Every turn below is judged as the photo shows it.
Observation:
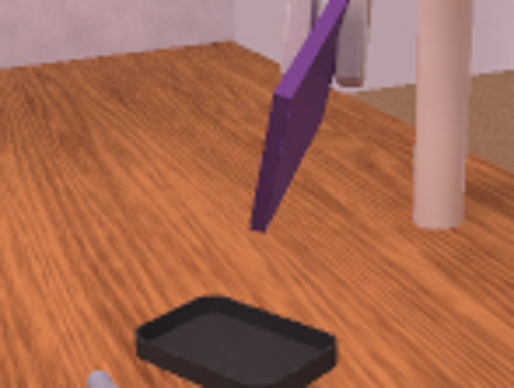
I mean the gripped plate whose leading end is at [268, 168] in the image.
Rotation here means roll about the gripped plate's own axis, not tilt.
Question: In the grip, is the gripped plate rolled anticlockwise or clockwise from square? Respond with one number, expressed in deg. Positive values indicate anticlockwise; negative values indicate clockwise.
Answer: -12
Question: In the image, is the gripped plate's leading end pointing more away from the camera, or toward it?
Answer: toward
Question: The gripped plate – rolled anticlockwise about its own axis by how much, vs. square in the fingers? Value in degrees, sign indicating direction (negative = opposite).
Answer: -12
